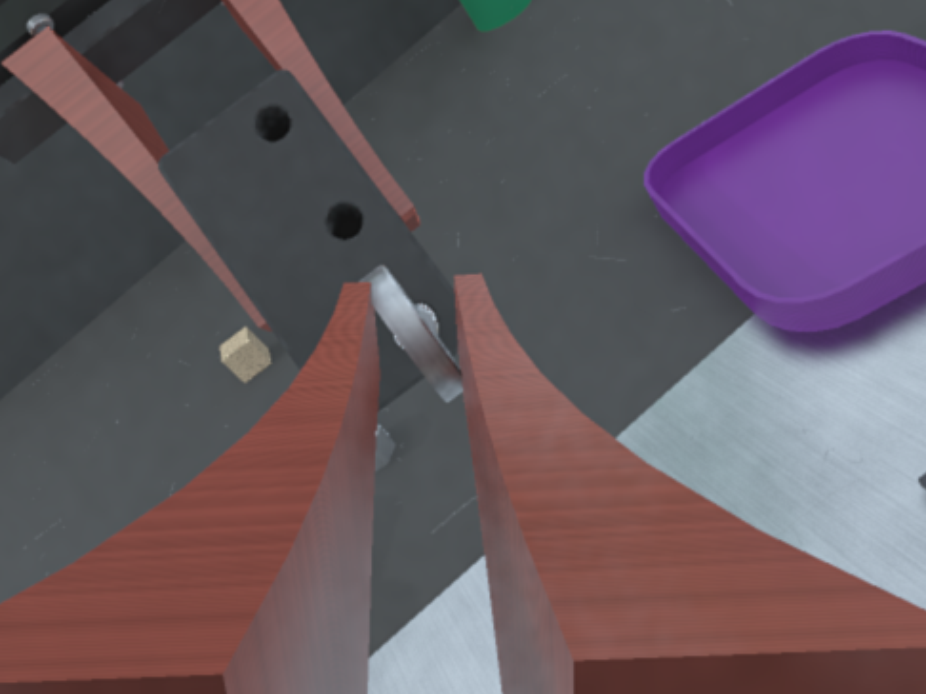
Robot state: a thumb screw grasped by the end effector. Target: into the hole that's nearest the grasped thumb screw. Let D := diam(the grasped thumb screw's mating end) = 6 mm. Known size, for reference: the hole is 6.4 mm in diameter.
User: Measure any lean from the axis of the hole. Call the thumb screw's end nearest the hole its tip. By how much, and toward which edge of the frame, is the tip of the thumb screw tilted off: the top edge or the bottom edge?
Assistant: 2° toward the top edge
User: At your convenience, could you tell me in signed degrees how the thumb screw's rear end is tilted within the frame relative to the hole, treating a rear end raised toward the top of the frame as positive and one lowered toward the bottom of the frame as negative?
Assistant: -2°
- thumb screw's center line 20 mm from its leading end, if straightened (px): [415, 322]
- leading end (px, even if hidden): [418, 321]
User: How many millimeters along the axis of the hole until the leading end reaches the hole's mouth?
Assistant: Unclear from nearly end-on: probably 0 to 13 mm. A side view would help.
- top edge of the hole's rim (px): [419, 303]
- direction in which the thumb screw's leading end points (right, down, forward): [0.07, 0.06, 1.00]
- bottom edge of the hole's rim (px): [419, 341]
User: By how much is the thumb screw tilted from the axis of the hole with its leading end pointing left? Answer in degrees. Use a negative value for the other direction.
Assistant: 0
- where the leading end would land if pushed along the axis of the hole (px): [418, 321]
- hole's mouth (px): [419, 322]
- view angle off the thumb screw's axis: 2°
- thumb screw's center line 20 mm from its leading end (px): [416, 327]
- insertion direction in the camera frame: [0.07, 0.09, 0.99]
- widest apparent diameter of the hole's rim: 38 px
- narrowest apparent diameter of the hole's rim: 37 px
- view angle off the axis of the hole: 1°
